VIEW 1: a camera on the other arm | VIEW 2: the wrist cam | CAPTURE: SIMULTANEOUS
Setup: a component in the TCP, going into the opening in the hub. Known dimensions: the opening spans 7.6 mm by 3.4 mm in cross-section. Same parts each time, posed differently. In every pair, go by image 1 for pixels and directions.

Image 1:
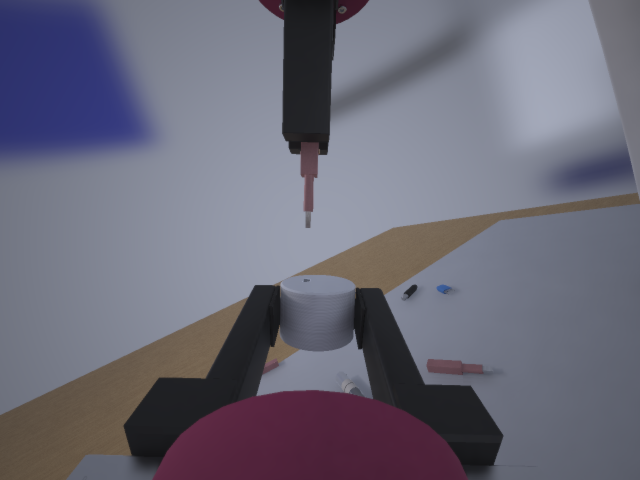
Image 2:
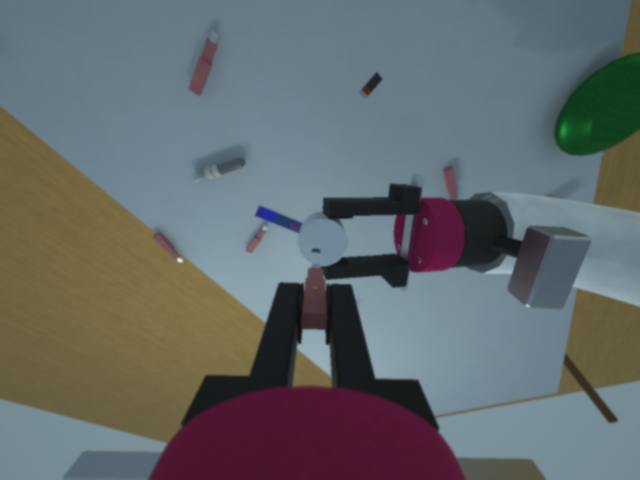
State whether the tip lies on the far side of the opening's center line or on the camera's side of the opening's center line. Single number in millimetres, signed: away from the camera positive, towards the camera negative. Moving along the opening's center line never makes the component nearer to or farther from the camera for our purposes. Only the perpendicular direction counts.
0.0
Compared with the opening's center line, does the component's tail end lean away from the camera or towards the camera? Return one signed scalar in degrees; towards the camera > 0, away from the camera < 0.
0
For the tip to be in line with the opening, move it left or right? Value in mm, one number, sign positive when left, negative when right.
0.0
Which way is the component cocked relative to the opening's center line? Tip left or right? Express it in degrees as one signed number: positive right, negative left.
0
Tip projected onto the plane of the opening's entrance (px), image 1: [306, 280]
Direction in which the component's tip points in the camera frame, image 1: [-0.03, 1.00, 0.08]

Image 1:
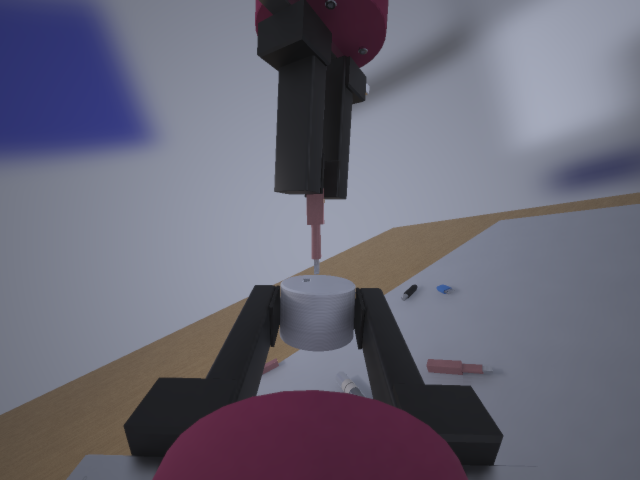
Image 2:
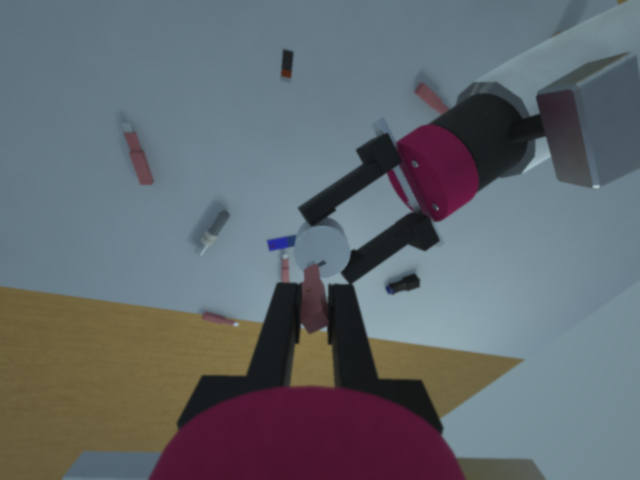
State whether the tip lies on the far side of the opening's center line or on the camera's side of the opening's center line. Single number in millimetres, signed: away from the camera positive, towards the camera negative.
+4.6
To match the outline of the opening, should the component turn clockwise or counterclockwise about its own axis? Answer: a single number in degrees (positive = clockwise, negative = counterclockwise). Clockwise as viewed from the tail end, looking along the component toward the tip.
-4
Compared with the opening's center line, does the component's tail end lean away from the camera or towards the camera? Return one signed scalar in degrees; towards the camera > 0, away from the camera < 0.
+1
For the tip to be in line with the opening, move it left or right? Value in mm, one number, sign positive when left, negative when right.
+5.5
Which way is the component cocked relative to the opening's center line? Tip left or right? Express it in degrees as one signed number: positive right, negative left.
+3
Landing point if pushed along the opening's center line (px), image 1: [316, 278]
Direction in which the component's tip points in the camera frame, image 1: [0.02, 0.99, 0.11]

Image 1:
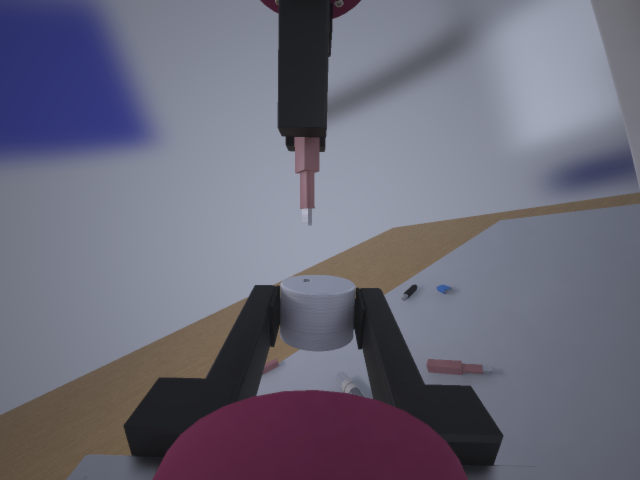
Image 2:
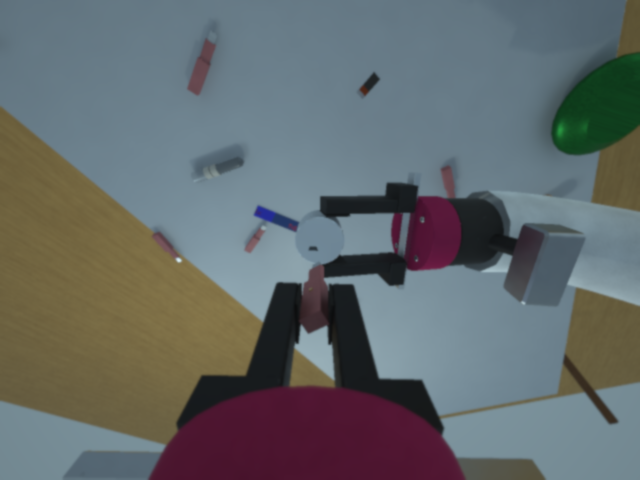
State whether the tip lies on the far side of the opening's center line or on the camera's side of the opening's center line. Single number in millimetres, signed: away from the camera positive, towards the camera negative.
-3.0
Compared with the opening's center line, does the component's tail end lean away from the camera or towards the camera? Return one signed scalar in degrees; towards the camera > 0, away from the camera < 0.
-1
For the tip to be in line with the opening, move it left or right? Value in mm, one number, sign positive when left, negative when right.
-0.5
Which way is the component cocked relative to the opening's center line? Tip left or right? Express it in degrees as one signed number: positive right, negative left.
+2
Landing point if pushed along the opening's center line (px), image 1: [305, 281]
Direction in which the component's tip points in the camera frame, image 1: [0.00, 1.00, 0.07]

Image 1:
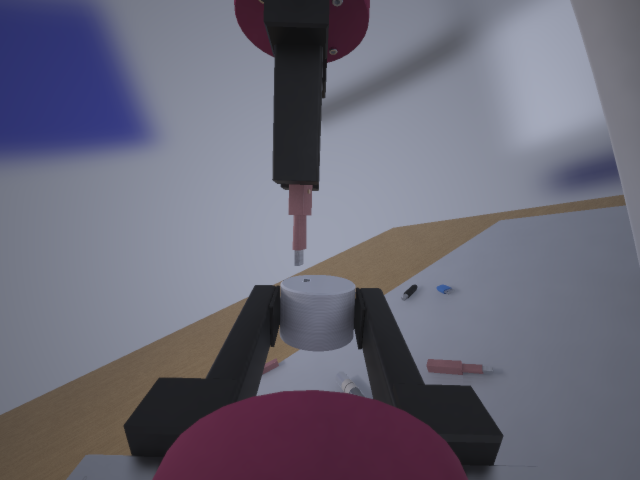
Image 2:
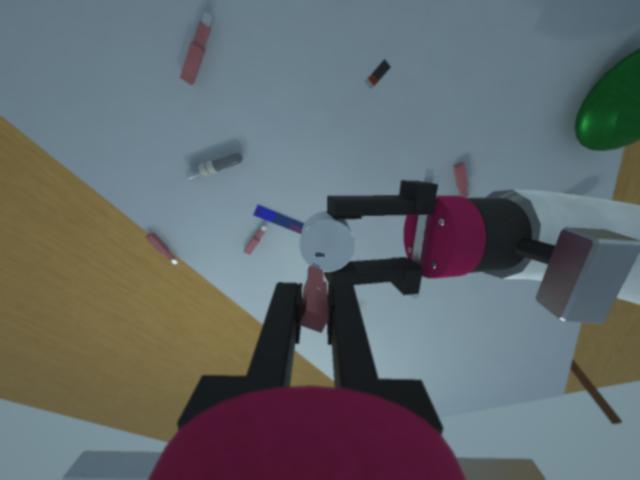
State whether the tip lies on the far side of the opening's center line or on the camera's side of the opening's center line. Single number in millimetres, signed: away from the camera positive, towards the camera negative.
+3.0
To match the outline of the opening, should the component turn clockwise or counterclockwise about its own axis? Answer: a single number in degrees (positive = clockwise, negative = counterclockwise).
-22
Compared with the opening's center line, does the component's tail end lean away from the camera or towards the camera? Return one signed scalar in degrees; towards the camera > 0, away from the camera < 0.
0
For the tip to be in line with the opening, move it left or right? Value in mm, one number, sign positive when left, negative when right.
-4.3
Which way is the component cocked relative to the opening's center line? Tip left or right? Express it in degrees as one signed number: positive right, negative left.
0
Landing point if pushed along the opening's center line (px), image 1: [298, 278]
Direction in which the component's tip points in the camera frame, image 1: [-0.03, 1.00, 0.08]
